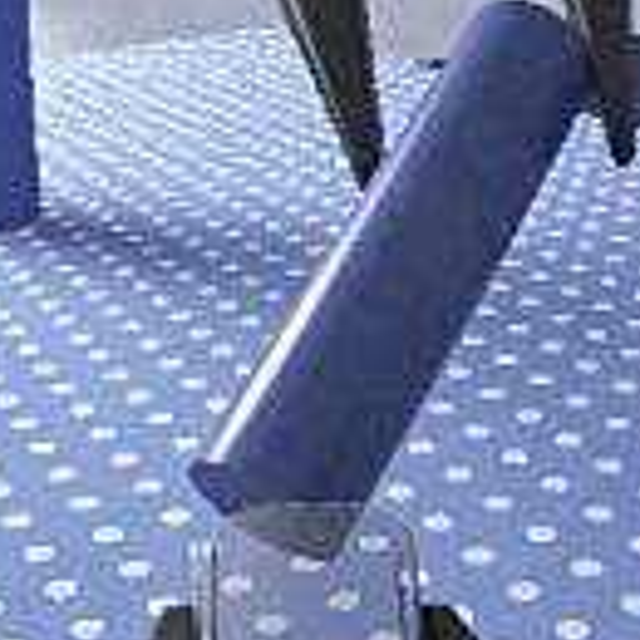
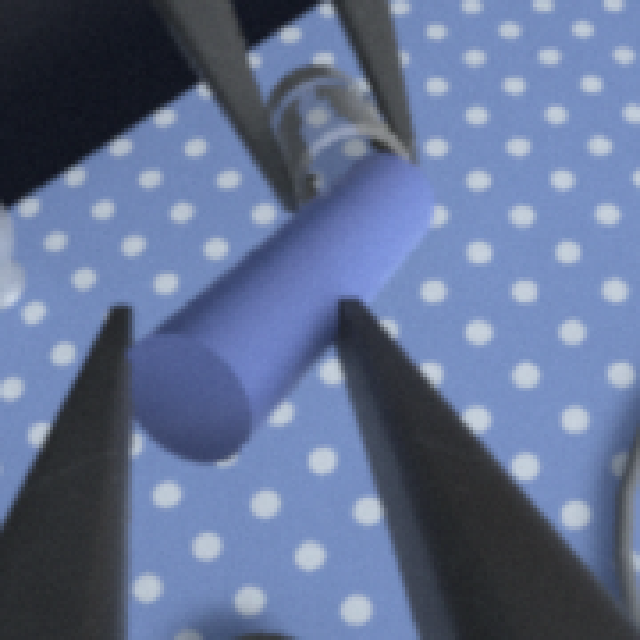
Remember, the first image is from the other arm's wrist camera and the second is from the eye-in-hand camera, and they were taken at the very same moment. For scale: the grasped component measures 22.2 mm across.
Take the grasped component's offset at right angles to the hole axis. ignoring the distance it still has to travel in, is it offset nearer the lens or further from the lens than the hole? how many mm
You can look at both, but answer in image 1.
further from the lens, 3 mm

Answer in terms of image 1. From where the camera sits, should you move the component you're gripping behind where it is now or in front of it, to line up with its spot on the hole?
In front

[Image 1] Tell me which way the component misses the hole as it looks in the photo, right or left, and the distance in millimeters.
Left, 5 millimeters

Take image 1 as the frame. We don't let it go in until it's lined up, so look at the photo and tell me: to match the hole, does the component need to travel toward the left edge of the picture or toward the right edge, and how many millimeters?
Toward the right edge, 5 mm

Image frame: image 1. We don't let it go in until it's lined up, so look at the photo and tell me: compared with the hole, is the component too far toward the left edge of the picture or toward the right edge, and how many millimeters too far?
Toward the left edge, 5 mm

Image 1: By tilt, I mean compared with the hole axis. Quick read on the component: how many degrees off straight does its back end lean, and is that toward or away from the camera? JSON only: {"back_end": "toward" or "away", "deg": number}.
{"back_end": "toward", "deg": 6}

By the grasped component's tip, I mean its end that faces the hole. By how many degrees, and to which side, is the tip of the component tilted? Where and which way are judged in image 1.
31° to the left

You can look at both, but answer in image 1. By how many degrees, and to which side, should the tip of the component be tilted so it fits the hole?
31° to the right

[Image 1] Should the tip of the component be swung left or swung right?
It should be swung right.
